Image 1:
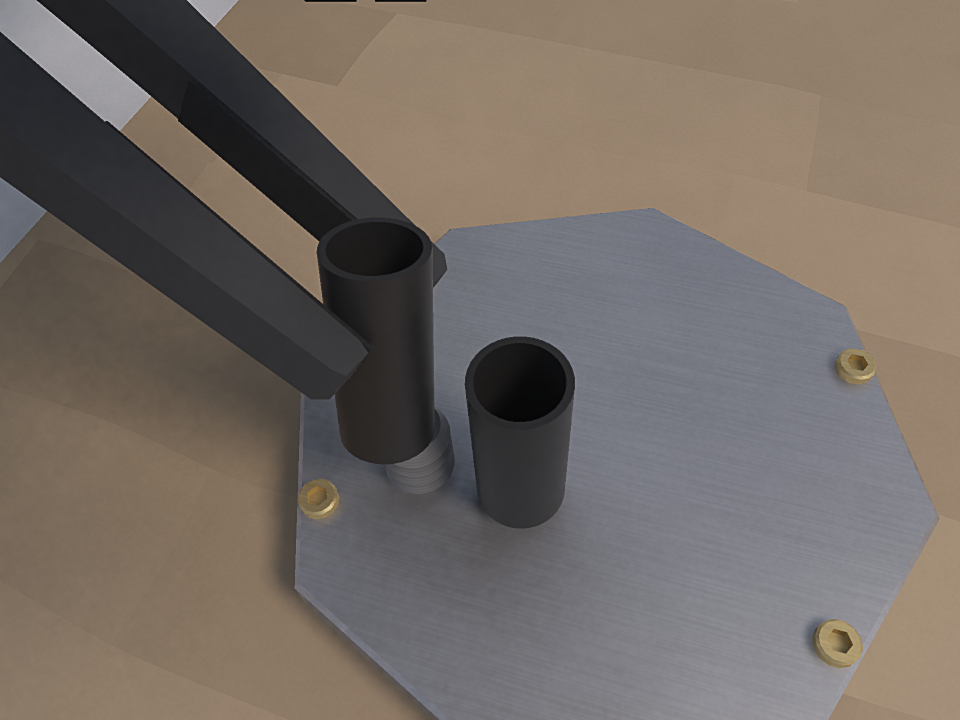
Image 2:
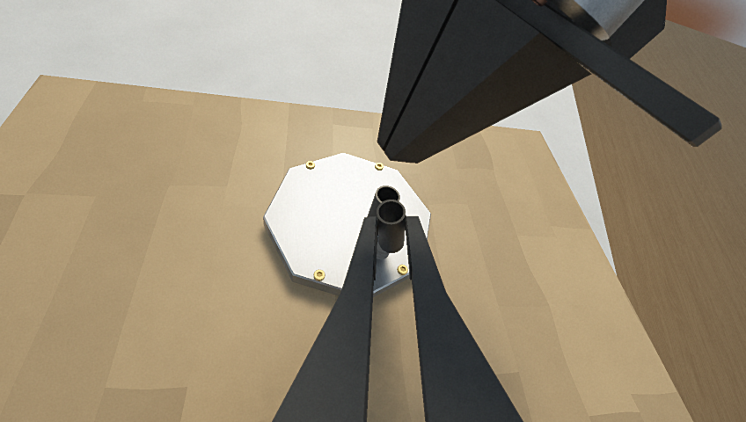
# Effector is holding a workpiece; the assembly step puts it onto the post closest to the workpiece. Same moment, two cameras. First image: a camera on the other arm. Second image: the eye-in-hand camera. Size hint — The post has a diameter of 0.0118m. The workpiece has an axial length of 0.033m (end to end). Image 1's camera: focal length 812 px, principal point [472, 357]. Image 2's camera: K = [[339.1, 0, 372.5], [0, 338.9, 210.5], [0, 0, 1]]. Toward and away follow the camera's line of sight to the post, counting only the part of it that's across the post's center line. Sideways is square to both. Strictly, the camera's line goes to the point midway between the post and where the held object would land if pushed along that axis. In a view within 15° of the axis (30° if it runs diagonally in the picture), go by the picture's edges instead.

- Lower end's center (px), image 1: [387, 429]
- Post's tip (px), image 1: [411, 424]
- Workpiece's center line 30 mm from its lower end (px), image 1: [376, 267]
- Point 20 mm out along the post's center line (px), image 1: [394, 353]
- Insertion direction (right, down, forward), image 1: [0.05, 0.56, 0.83]
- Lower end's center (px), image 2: [391, 242]
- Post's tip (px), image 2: [385, 240]
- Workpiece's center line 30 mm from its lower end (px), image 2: [391, 214]
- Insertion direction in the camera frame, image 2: [-0.21, 0.56, 0.80]
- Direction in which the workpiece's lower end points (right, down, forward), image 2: [0.06, 0.53, 0.85]
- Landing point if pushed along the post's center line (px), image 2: [390, 244]
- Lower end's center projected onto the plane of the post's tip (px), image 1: [389, 437]

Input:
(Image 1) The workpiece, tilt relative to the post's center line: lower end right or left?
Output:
Left

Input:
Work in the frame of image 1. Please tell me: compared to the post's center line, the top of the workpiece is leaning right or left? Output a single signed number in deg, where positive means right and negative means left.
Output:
8

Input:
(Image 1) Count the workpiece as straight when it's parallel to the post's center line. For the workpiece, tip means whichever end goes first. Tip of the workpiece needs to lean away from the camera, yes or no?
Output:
Yes

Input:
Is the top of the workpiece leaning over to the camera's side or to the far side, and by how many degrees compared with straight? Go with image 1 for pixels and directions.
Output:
To the far side, 13 degrees.

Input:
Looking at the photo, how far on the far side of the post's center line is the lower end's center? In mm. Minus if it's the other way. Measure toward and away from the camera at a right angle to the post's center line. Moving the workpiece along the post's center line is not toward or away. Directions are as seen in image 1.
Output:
-1.2

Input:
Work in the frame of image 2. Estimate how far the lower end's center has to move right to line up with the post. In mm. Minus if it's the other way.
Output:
-3.9

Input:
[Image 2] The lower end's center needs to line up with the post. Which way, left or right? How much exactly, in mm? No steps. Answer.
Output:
Left, 3.9 mm
